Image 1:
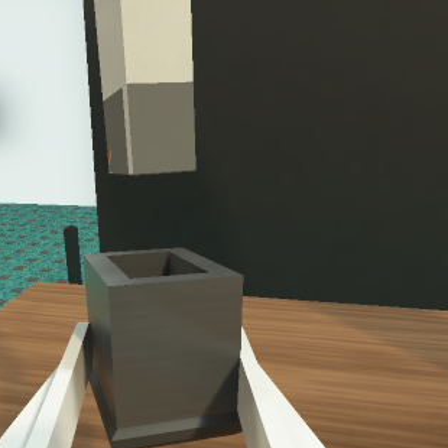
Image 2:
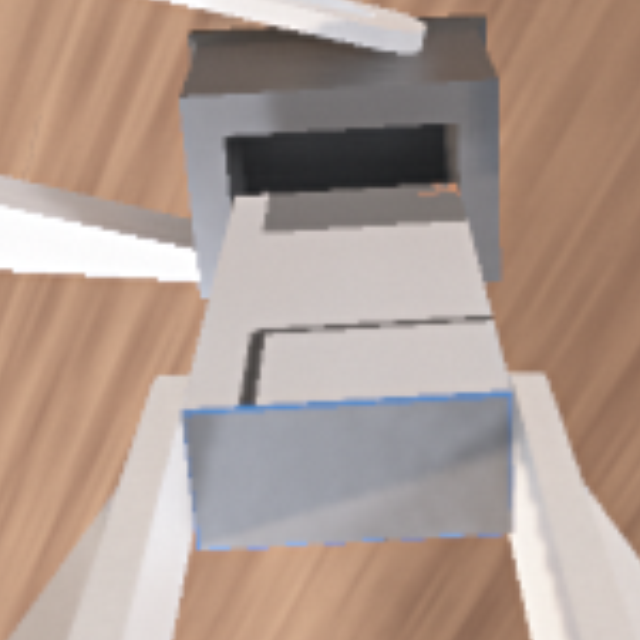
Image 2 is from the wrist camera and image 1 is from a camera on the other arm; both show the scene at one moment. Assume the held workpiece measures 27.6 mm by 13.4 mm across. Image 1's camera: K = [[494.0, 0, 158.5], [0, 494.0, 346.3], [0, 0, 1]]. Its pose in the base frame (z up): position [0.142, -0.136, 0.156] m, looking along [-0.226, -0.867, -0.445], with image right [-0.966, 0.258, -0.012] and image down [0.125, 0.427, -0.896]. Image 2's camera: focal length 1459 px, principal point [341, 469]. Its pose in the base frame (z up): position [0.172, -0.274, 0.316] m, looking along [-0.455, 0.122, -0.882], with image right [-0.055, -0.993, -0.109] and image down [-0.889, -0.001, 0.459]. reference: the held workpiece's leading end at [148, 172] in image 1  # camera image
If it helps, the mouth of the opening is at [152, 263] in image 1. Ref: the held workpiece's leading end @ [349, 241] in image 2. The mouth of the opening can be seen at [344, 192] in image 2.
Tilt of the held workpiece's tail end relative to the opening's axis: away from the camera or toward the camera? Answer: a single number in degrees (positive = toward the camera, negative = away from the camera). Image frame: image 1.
+1
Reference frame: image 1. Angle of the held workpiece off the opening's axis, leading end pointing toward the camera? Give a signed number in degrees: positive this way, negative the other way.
-1
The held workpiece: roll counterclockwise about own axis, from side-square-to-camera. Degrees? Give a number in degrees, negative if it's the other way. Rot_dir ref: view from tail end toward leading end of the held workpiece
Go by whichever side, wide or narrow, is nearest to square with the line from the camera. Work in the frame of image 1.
+14
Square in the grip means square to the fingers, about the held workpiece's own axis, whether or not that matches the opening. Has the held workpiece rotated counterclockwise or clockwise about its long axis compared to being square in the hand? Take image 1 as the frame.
counterclockwise
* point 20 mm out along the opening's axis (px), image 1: [149, 176]
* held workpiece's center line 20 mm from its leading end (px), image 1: [142, 74]
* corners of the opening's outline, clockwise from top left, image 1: [105, 255], [169, 251], [209, 272], [129, 278]
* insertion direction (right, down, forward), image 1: [0.03, 0.94, 0.34]
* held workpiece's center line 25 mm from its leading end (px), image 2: [349, 308]
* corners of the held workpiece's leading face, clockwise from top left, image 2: [235, 196], [457, 182], [460, 285], [245, 298]
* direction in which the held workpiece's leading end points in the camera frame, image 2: [0.00, -0.44, 0.90]
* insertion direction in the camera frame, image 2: [-0.01, -0.47, 0.88]
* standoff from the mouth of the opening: 20.8 mm
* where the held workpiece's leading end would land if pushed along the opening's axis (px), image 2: [347, 191]
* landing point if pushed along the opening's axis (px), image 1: [151, 263]
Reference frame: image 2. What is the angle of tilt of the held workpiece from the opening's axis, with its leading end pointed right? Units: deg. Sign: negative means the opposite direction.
+1
